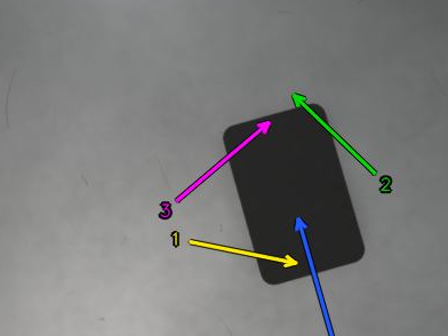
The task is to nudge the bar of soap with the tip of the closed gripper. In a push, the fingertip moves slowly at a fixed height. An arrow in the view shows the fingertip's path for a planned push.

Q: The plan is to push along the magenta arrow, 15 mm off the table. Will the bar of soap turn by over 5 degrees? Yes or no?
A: Yes
